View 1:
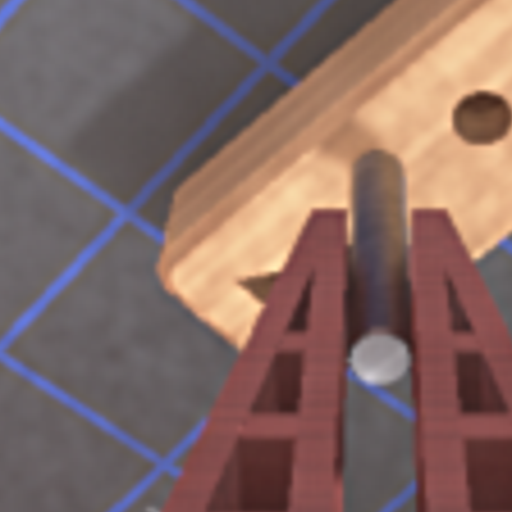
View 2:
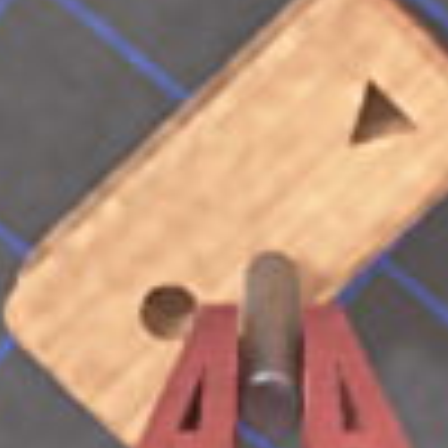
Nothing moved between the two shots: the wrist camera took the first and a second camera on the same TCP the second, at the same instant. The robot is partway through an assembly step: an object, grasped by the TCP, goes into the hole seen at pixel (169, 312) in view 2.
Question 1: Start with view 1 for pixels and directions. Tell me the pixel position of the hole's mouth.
(482, 118)

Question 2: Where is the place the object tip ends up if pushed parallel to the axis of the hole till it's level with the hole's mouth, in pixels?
(377, 160)

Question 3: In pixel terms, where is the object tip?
(377, 172)

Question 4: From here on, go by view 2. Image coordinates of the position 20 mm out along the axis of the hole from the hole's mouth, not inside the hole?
(157, 386)

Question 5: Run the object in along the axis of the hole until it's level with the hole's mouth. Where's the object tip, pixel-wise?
(271, 267)

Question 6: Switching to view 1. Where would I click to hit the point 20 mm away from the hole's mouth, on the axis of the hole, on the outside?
(495, 215)

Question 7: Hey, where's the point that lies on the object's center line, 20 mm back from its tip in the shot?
(379, 274)

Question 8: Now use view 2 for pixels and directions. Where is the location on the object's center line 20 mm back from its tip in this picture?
(271, 346)

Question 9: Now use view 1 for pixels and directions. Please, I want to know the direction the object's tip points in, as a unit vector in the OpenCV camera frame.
[-0.01, -0.35, 0.94]

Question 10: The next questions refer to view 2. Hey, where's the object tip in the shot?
(271, 274)

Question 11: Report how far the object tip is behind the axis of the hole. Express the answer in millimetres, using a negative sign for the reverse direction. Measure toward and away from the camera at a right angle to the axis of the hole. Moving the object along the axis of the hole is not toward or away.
-6.4

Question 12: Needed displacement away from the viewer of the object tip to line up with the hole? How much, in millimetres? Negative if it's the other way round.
+6.4

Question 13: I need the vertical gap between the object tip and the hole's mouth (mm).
2.5

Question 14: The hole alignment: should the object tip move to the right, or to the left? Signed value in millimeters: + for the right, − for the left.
-10.9
